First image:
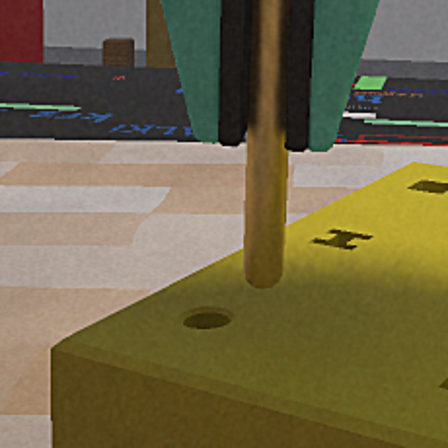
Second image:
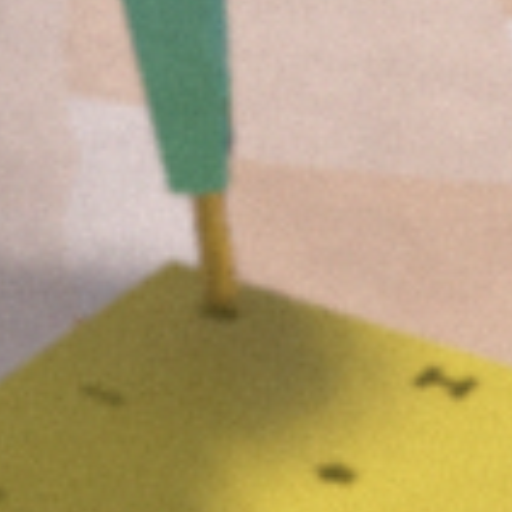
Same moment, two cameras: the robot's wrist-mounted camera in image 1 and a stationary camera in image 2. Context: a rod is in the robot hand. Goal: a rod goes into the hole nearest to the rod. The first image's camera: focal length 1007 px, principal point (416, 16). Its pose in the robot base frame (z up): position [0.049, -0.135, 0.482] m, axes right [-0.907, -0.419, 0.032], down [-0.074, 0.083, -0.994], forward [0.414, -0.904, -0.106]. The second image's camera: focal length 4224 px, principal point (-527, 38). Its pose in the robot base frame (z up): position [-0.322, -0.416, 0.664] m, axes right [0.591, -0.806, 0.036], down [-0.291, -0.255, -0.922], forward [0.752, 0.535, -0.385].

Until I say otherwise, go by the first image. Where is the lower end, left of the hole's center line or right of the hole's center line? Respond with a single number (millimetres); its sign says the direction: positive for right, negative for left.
5.9
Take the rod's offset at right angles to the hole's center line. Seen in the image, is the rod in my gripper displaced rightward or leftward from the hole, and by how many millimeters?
Rightward, 5.9 mm
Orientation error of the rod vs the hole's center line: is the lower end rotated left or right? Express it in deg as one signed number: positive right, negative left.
-1
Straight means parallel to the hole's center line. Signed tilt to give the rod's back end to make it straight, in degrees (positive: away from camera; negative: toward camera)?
+13°
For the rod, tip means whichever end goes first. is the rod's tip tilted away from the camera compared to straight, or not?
yes
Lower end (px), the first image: (262, 285)
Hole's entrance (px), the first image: (206, 317)
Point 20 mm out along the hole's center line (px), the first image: (208, 136)
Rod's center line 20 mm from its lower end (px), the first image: (268, 116)
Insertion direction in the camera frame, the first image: [-0.03, 0.99, 0.11]
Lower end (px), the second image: (222, 303)
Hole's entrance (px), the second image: (218, 309)
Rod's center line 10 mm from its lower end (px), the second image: (212, 230)
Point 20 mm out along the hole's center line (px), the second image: (236, 161)
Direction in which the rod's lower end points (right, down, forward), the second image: [0.19, 0.90, 0.38]
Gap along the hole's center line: 3.7 mm
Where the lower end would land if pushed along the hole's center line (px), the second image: (219, 331)
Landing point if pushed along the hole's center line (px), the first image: (262, 317)
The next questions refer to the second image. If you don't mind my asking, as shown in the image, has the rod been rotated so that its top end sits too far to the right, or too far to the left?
Its top end sits 13° too far to the left.
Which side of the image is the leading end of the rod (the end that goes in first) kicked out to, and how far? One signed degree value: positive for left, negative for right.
-13°
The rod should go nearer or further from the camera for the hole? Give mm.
Further, 5.9 mm.
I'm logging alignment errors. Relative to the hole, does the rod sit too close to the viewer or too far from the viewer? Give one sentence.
It sits too close to the viewer.
